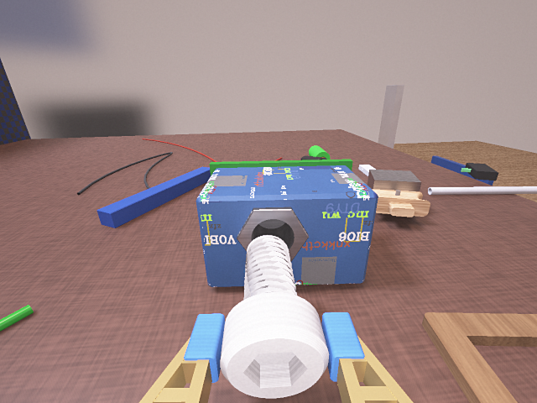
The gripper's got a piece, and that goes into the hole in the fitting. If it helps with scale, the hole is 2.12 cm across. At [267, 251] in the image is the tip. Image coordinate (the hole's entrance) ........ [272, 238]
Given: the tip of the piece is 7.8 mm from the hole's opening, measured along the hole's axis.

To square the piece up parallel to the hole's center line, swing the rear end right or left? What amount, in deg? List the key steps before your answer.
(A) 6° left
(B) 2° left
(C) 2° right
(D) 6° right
Tip at [267, 251]
50 mm back along its center line: [274, 358]
If it were straight, that would be at [269, 353]
The difference has a component of 5.4 px right
At about 3.48 px/mm, that's 5.4 / 3.48 = 1.6 mm
Its rear end leans asin(1.6 / 50) = 2° that way, so its tip points left
Final answer: B
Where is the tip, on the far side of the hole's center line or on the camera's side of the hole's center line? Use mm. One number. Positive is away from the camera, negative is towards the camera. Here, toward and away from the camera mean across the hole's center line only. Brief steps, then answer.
Tip at [267, 251], hole at [272, 238]
Gap along the axis ≈ 7.8 mm
Pushed straight in, it lands at [267, 242]
Its miss has a component of 4.2 px away from the camera
Scale that way ≈ 1.74 px/mm
Offset = 4.2 / 1.74 = 2.4 mm
Final answer: 2.4
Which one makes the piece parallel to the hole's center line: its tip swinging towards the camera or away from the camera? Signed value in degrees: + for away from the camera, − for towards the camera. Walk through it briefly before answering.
Tip at [267, 251]
50 mm back along its center line: [274, 358]
If it were straight, that would be at [269, 353]
The difference has a component of 5.5 px away from the camera
At about 2.36 px/mm, that's 5.5 / 2.36 = 2.3 mm
Its rear end leans asin(2.3 / 50) = 3° that way, so its tip points towards the camera
Final answer: 3
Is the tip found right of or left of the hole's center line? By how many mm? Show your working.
Tip at [267, 251], hole at [272, 238]
Gap along the axis ≈ 7.8 mm
Pushed straight in, it lands at [267, 242]
Its miss has a component of 5.9 px left
Scale that way ≈ 2.03 px/mm
Offset = 5.9 / 2.03 = 2.9 mm
Final answer: 2.9 mm left
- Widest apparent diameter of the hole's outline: 43 px
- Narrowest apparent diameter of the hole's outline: 37 px
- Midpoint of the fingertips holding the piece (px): [273, 324]
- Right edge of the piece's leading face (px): [286, 250]
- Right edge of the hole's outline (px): [294, 237]
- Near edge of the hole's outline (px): [272, 219]
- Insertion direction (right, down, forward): [-0.02, -0.39, 0.92]
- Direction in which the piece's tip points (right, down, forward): [-0.05, -0.43, 0.90]
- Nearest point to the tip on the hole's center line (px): [273, 247]
